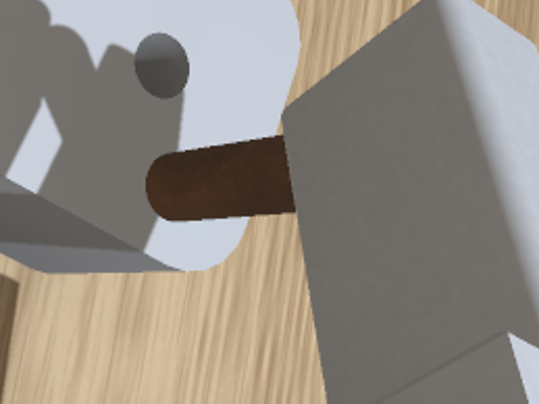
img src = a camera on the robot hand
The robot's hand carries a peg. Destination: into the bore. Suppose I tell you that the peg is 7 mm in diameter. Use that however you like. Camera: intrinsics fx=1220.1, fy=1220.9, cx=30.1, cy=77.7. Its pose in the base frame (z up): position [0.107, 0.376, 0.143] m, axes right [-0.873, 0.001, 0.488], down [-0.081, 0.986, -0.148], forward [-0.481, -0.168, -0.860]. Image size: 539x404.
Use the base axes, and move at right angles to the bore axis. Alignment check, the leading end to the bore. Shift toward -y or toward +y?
-y
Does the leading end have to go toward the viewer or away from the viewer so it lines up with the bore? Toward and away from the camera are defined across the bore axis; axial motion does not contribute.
away
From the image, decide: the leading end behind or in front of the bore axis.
in front
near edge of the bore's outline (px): (135, 70)
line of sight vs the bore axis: 37 degrees
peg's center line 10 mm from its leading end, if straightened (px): (236, 179)
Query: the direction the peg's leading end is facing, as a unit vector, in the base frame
[0.00, 0.00, -1.00]
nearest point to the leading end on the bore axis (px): (221, 49)
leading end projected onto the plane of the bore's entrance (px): (115, 194)
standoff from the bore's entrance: 11 mm
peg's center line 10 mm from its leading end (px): (236, 179)
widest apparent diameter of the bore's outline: 67 px
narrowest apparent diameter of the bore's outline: 54 px
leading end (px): (174, 187)
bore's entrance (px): (162, 65)
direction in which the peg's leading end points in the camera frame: [-0.49, 0.15, 0.86]
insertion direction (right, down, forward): [-0.49, 0.15, 0.86]
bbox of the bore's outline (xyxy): [134, 32, 189, 98]
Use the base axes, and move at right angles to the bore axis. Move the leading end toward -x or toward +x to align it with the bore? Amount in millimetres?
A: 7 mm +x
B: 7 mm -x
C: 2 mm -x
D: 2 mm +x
B
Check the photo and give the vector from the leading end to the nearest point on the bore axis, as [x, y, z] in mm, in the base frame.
[-6.6, -14.8, 0.0]
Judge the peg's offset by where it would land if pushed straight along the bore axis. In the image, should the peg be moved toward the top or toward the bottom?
Top
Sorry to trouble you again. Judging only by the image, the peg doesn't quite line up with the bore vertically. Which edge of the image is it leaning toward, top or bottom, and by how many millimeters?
Bottom, 13 mm
